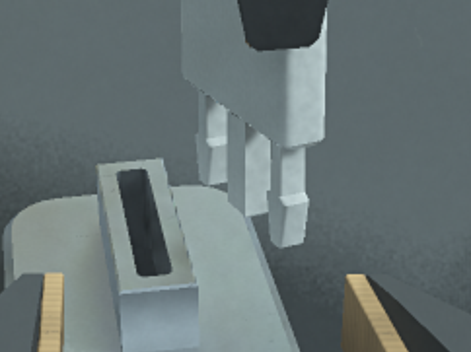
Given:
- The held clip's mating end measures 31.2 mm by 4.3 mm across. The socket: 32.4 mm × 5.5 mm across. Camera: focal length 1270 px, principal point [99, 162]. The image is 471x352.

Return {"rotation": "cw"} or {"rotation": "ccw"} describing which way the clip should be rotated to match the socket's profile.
{"rotation": "cw"}
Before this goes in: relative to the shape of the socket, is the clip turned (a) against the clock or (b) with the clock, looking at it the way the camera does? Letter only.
a
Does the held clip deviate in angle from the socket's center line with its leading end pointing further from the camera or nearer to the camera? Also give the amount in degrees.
nearer, 7 deg
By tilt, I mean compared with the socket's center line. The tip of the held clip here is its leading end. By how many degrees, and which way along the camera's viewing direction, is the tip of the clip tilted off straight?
7° toward the camera
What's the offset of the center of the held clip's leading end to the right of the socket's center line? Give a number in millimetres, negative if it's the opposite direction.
17
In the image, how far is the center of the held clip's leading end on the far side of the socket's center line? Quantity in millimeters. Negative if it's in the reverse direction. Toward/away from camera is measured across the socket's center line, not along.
-5
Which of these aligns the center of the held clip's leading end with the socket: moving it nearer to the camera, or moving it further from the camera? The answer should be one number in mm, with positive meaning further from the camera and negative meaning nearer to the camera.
5
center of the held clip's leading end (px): [248, 209]
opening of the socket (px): [142, 219]
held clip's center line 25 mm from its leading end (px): [248, 56]
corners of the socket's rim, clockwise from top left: [115, 171], [146, 167], [173, 274], [137, 277]
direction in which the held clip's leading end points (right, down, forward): [0.05, 0.92, 0.39]
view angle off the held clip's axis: 65 deg
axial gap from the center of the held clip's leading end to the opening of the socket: 4 mm
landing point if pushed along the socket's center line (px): [248, 232]
